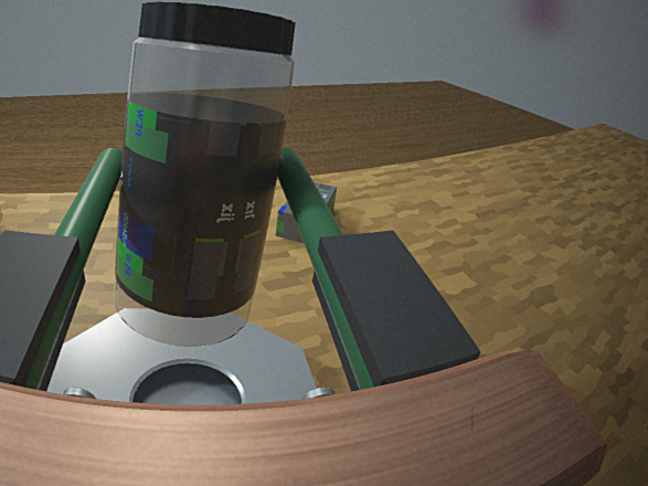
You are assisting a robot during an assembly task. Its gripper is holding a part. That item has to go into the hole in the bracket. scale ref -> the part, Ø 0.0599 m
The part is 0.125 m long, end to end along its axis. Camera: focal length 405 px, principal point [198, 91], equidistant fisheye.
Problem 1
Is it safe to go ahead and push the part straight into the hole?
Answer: Not yet. Tilt the part's tail end 7 degrees left and 7 degrees to the near side, pivoting on its leading end. Move the part 7.5 mm to the far side. Then slide it straight in.
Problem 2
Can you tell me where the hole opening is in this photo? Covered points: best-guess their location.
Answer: [187, 400]
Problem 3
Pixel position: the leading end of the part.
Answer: [181, 305]
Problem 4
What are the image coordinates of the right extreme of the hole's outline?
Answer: [241, 396]
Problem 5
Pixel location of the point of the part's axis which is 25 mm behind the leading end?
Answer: [187, 259]
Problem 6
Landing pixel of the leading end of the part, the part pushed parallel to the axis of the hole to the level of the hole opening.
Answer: [185, 410]
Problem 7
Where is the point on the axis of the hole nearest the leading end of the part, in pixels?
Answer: [183, 294]
